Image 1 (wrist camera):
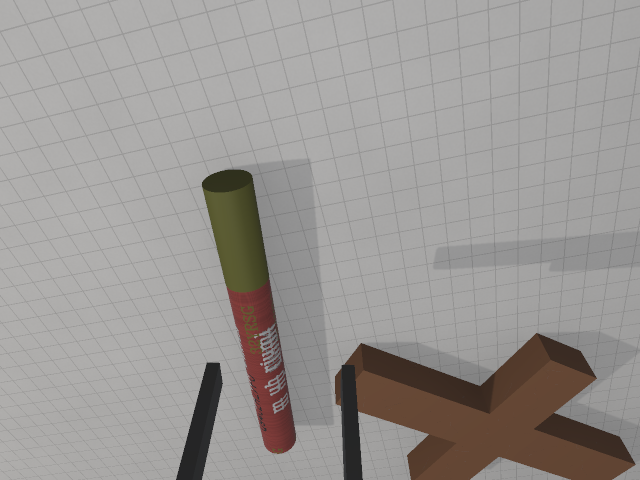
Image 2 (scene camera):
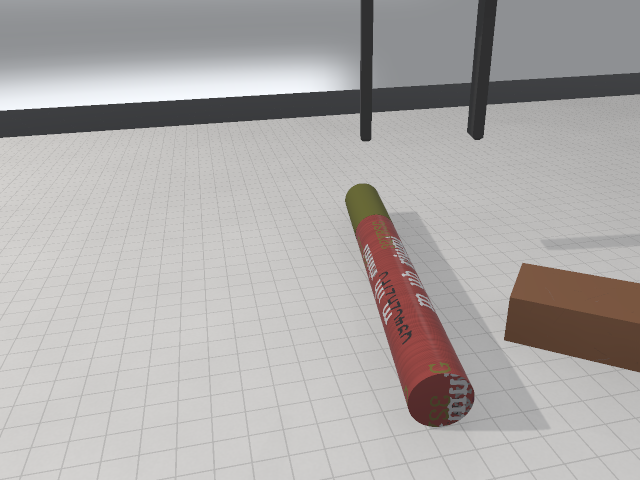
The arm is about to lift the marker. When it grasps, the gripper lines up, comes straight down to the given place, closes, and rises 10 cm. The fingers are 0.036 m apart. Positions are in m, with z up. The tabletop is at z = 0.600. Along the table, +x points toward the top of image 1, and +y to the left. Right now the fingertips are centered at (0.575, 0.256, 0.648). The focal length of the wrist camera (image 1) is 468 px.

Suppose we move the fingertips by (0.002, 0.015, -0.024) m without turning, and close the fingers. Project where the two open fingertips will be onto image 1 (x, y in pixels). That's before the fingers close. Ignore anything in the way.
(190, 311) and (295, 312)

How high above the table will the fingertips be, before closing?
0.023 m

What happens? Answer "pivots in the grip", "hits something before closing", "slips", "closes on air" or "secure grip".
closes on air

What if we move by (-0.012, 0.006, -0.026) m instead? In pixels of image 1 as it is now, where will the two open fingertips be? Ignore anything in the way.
(222, 336) and (321, 337)
